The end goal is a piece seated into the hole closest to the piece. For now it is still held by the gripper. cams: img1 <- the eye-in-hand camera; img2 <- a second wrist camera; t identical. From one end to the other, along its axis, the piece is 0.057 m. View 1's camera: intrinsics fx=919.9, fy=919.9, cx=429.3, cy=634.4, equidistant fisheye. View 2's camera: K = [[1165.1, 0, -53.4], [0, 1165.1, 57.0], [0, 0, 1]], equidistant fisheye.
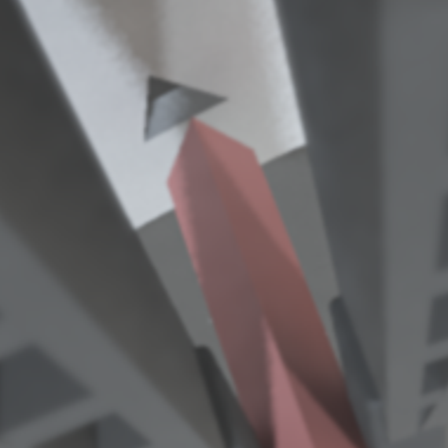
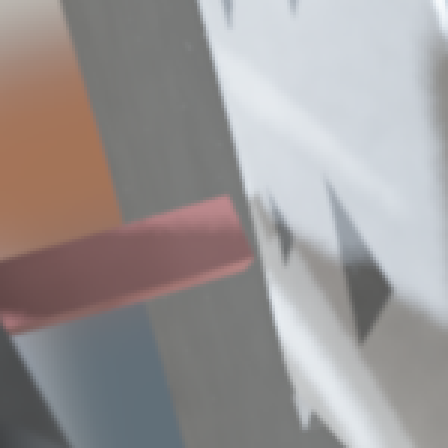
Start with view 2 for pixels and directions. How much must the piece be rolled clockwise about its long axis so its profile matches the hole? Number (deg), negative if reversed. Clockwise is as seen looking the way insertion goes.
-12
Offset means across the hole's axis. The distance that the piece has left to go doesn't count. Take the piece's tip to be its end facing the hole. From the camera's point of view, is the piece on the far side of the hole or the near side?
The far side
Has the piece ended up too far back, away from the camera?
Yes
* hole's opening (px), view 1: x=173, y=106
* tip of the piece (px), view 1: x=204, y=149
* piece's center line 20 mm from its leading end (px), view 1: x=249, y=274
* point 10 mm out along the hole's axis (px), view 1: x=192, y=163
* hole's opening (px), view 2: x=281, y=230
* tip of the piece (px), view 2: x=242, y=240
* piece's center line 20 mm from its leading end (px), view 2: x=102, y=281
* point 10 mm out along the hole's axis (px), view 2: x=210, y=250
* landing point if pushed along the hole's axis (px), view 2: x=274, y=231
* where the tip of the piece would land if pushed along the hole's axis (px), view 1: x=195, y=123
